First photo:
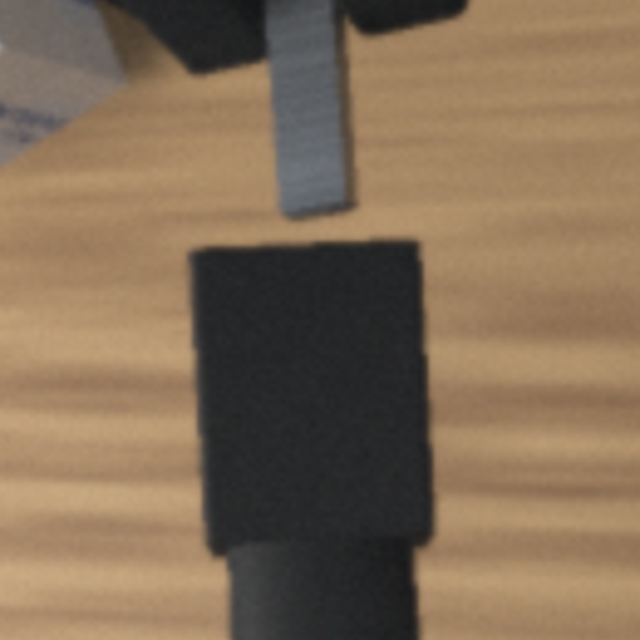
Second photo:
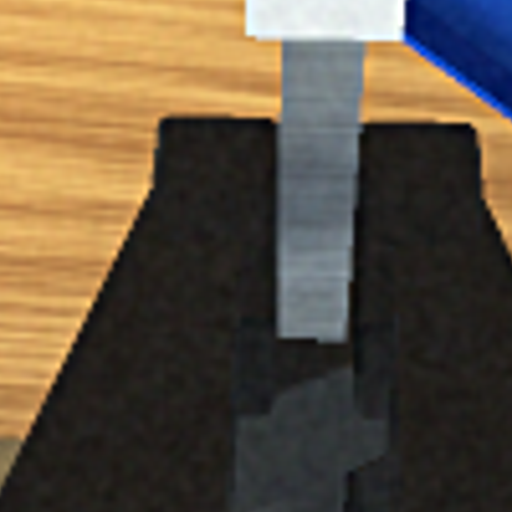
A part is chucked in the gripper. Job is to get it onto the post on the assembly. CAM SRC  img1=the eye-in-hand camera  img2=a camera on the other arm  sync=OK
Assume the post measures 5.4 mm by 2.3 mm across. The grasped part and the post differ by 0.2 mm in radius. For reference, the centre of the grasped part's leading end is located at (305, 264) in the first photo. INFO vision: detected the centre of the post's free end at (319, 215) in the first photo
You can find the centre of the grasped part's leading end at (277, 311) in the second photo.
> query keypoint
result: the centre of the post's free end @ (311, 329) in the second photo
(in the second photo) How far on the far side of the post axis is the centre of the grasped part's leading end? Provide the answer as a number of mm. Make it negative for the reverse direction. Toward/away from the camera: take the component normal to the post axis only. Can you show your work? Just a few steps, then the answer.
The second photo: leading end at (277, 311), post at (311, 329)
The first photo: leading end at (305, 264), post at (319, 215)
Let g be the gap along the axis, d the offset away from the second photo's camera, and s the offset to the right in the second photo
s ≈ -2.8 mm
In the second photo it looks -1.3 mm out along the axis: 0.48 g - 0.88 d - 0.02 s = -1.3
In the first photo it looks 3.5 mm out along the axis: 0.97 g + 0.23 d - 0.11 s = 3.5
Solving: g = 2.6 mm, d = 3.0 mm
=> 3.0

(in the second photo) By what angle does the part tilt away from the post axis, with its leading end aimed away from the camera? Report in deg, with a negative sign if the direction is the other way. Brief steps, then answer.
Leading end at (277, 311)
30 mm back along its center line: (272, 466)
If it were straight, that would be at (276, 466)
The difference has a component of 1.1 px nearer to the camera
At about 9.8 px/mm, that's 1.1 / 9.8 = 0.1 mm
Its back end leans asin(0.1 / 30) = 0° that way
=> 0

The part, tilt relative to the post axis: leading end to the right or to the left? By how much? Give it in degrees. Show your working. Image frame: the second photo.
Leading end at (277, 311)
30 mm back along its center line: (272, 466)
If it were straight, that would be at (276, 466)
The difference has a component of 4.1 px to the left
At about 10.6 px/mm, that's 4.1 / 10.6 = 0.4 mm
Its back end leans asin(0.4 / 30) = 1° that way, so its leading end points to the right
=> 1 degree right

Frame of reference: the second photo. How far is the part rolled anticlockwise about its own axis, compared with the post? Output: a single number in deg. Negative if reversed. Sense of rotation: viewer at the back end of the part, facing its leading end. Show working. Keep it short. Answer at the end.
Across its leading end, its midline runs from (182, 349) to (370, 275)
Matched to the post, that would run from (174, 308) to (380, 314)
So it's rolled about 26° clockwise
=> -26

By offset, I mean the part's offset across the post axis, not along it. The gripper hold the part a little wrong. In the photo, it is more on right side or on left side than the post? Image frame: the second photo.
Left side

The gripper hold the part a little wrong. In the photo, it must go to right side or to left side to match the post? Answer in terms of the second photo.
Right side

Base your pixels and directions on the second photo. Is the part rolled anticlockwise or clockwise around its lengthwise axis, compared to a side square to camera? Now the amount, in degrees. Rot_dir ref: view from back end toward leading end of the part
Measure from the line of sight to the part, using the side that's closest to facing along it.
26 degrees clockwise
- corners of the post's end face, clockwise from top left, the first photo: (287, 218), (342, 208), (350, 212), (295, 222)
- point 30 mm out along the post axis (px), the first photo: (346, 623)
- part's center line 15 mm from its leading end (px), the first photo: (316, 464)
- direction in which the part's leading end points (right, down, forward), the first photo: [-0.05, -1.00, -0.03]
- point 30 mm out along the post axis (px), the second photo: (305, 484)
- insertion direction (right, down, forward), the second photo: [0.04, -0.57, -0.82]
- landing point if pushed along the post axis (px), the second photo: (277, 296)
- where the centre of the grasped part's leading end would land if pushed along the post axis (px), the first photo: (302, 229)
